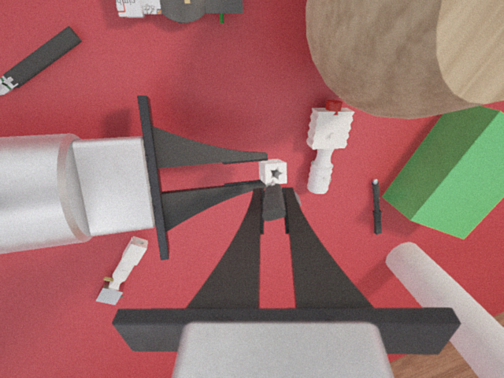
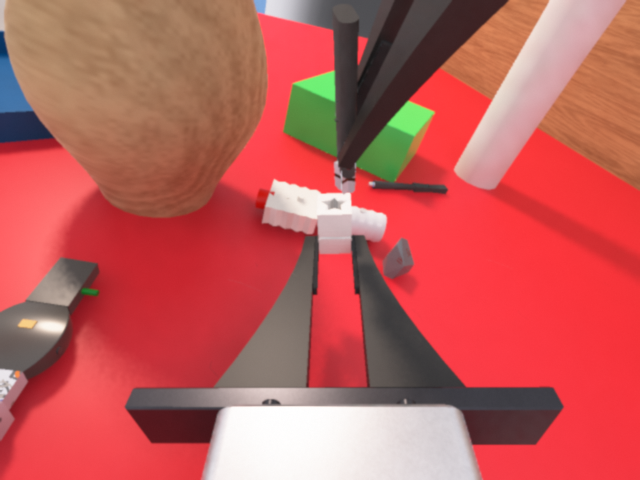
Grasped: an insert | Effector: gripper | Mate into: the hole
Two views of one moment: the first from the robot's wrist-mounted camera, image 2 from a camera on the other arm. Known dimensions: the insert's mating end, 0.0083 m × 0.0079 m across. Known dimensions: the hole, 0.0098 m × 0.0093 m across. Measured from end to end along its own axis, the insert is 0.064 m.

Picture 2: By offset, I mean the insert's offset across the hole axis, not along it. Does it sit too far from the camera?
No.

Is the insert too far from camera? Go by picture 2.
No

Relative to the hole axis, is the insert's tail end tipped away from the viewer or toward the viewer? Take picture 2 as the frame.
toward

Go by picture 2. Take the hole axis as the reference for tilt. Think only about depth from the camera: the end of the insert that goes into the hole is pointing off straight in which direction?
Away from the camera

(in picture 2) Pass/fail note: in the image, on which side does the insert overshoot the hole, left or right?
Right

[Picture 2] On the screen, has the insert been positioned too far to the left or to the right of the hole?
It has been positioned too far to the right.

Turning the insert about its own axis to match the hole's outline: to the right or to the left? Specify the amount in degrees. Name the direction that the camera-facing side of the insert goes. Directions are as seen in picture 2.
13° left

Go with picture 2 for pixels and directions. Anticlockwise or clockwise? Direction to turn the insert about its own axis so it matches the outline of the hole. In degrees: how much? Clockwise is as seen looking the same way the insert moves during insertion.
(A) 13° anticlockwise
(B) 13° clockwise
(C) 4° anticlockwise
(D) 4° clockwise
B
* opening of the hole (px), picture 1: (276, 173)
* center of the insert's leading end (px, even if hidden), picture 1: (272, 184)
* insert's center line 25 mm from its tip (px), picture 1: (273, 193)
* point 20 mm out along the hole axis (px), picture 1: (284, 179)
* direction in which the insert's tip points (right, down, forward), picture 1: [0.07, -0.22, 0.97]
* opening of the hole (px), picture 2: (334, 203)
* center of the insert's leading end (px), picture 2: (346, 189)
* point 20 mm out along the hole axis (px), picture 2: (333, 162)
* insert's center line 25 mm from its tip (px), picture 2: (345, 139)
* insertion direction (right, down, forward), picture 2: [0.04, 0.74, 0.67]
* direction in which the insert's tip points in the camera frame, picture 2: [0.07, 0.56, 0.83]
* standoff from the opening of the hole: 10.4 mm
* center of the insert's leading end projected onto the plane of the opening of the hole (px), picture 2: (346, 210)
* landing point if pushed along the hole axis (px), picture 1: (269, 181)

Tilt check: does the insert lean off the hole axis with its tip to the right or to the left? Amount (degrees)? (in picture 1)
14° right

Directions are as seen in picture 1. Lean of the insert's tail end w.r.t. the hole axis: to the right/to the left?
left
